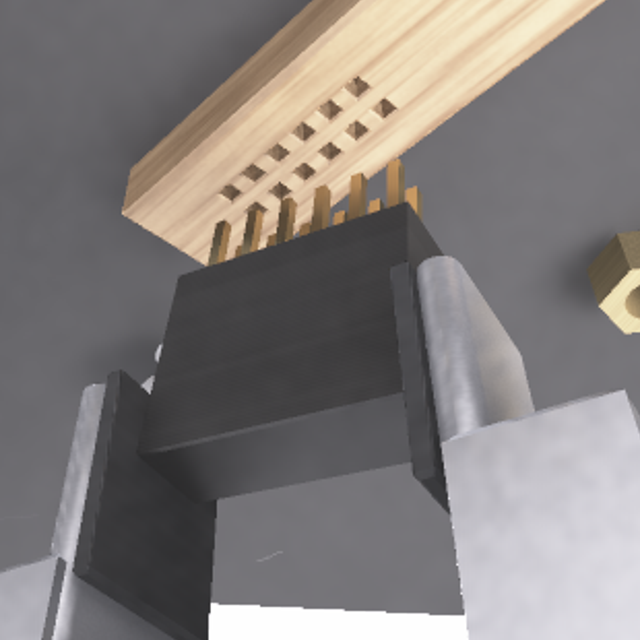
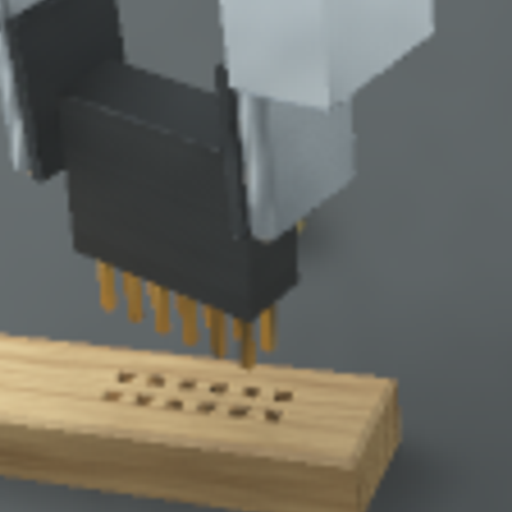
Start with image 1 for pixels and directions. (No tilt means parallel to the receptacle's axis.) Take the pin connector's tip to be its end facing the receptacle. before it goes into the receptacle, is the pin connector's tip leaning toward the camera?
yes
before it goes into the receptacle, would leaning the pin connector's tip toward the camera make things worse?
yes
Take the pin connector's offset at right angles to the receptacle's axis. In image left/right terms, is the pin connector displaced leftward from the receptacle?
No
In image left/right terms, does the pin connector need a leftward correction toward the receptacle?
Yes
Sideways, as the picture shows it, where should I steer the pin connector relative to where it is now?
Further left
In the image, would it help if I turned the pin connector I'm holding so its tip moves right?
No
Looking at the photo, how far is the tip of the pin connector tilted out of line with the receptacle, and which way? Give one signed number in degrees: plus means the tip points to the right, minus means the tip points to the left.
6°
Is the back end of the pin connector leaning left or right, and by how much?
Left, 6°
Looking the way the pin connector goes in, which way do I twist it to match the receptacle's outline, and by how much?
Counterclockwise, 17°
